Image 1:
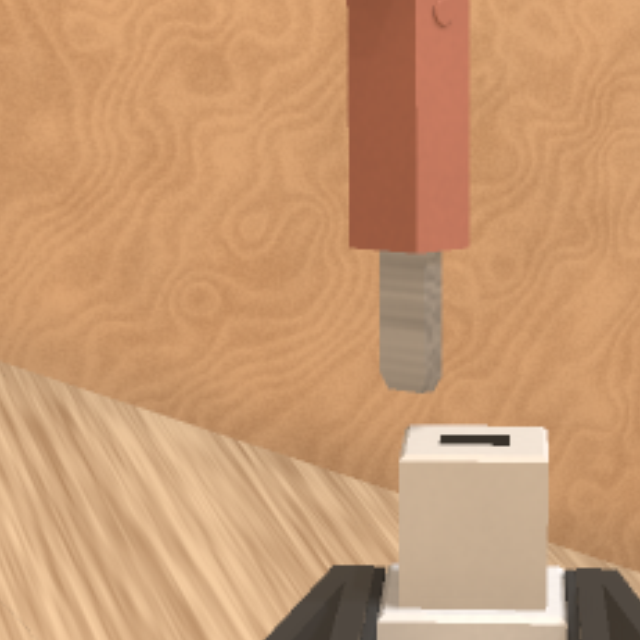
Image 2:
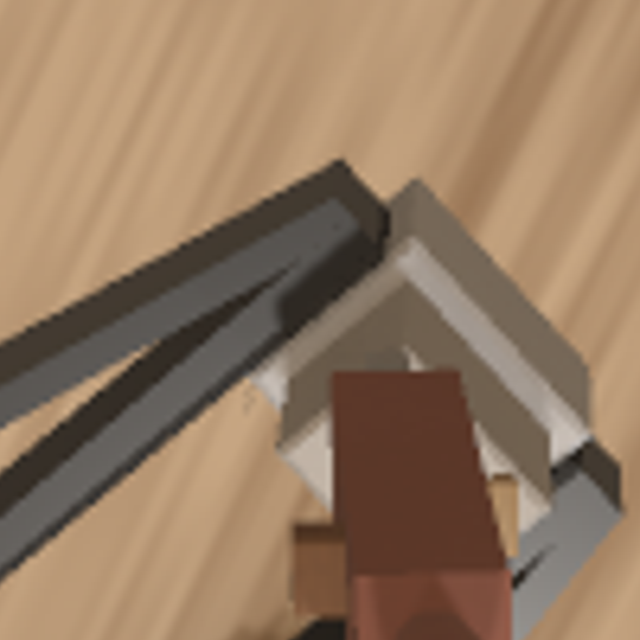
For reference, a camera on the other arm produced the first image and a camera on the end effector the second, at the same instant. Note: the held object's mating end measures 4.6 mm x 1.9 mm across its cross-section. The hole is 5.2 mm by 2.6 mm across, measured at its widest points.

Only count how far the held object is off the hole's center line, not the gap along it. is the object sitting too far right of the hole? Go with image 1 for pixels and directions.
no
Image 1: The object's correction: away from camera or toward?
Toward the camera.
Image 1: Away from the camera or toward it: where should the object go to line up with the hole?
Toward it
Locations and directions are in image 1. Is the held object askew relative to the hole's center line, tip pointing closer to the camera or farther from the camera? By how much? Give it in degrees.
closer, 6°
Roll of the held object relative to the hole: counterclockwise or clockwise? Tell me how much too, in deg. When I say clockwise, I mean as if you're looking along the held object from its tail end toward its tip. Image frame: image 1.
clockwise, 40°
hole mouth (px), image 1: (475, 440)
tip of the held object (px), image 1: (411, 390)
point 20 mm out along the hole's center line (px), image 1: (477, 172)
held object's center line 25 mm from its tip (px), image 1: (408, 53)
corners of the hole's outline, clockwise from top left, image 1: (440, 434), (510, 435), (510, 445), (439, 444)
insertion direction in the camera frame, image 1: [-0.01, 0.98, 0.21]
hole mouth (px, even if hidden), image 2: (413, 482)
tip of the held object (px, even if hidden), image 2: (386, 392)
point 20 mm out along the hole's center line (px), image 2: (403, 631)
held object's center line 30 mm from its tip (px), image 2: (416, 559)
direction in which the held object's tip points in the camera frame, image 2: [-0.05, -0.13, 0.99]
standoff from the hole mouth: 3.0 mm
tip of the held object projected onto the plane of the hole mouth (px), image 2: (387, 373)
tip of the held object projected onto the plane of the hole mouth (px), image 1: (411, 428)
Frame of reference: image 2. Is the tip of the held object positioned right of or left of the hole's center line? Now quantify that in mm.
left, 1.7 mm
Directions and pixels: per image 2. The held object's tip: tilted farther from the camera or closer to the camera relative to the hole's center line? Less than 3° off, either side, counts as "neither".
farther
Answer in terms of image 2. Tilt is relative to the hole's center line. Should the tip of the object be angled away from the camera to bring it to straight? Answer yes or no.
no
